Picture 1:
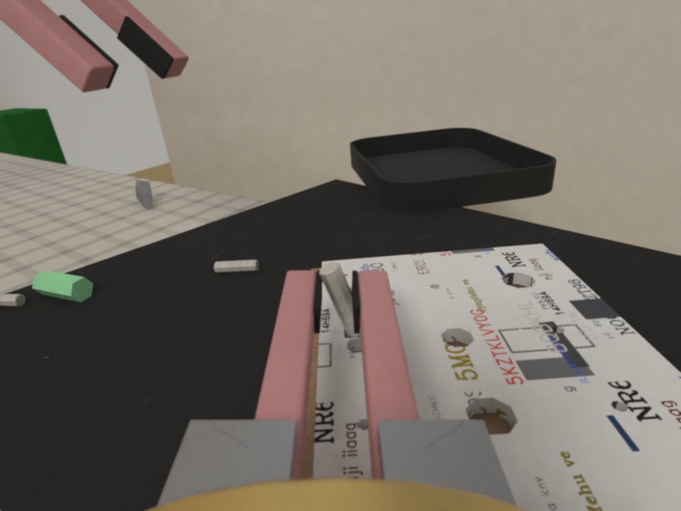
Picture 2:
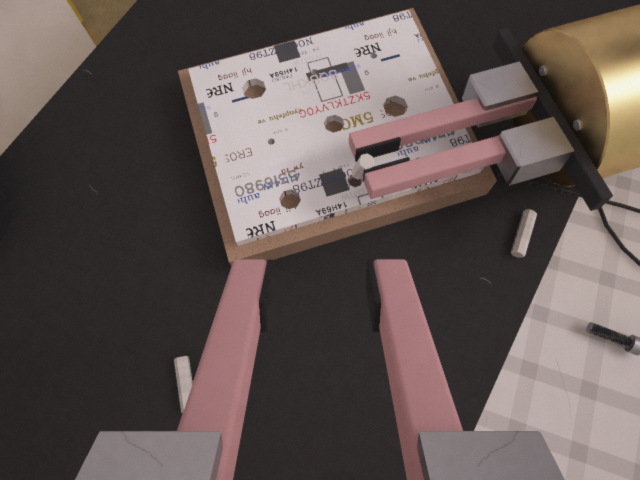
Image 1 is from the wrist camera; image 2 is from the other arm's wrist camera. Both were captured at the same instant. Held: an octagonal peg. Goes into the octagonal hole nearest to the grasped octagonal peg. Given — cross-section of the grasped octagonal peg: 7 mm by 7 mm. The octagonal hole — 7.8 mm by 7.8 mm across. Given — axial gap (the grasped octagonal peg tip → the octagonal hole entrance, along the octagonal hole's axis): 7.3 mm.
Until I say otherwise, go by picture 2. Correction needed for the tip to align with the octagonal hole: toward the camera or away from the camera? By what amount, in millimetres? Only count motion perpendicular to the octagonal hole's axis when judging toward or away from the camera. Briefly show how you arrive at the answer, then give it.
Picture 2: tip at (358, 172), octagonal hole at (355, 179)
Picture 1: tip at (357, 330), octagonal hole at (357, 344)
Let g be the gap along the axis, d the offset away from picture 2's camera, and s the offset to the right in picture 2
s ≈ 1.1 mm
In picture 2 it looks 3.9 mm out along the axis: 0.44 g + 0.9 d = 3.9
In picture 1 it looks 4.9 mm out along the axis: 0.79 g - 0.26 d - 0.56 s = 4.9
Solving: g = 7.2 mm, d = 0.8 mm
So: toward, 0.8 mm
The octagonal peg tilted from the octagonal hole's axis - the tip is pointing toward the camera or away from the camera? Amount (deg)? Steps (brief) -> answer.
Tip at (358, 172)
20 mm back along its center line: (364, 164)
If it were straight, that would be at (360, 153)
The difference has a component of 9.6 px toward the camera
At about 1.86 px/mm, that's 9.6 / 1.86 = 5.2 mm
Its upper end leans asin(5.2 / 20) = 15° that way, so its tip points away from the camera
So: away, 15°
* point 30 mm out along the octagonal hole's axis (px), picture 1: (351, 273)
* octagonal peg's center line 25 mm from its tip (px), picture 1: (331, 273)
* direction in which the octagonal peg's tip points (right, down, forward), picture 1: [0.36, 0.84, 0.40]
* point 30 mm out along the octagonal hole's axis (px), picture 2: (358, 152)
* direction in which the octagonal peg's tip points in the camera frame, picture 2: [-0.06, 0.06, 1.00]
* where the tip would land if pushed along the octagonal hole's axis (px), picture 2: (357, 178)
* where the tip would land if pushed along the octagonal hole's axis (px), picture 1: (358, 347)
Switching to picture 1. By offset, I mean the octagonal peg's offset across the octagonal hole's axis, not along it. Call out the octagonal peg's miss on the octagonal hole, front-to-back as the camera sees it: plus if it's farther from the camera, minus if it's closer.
-1.3 mm
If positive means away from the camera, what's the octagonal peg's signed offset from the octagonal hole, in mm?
-1.3 mm
